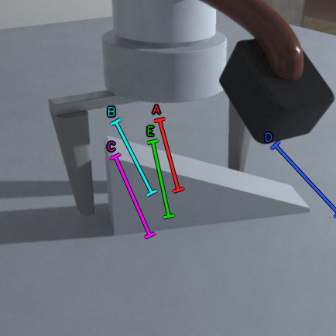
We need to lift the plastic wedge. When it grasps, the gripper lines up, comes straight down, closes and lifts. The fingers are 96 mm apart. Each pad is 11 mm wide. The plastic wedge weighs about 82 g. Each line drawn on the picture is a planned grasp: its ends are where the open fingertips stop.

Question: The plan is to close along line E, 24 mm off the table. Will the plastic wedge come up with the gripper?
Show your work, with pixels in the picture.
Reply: Open fingertips: (152, 141) and (168, 216)
Way in: clear.
The fingers overlap it by 15 mm from their tips.
Width at the pads: 30 mm
Once gripped, the pads press on it head-on.
Weight: about 82 g
Center of mass: (181, 190), 12 mm horizontally from the middle of where it's gripped
The pads can hold that.
Answer: Yes.
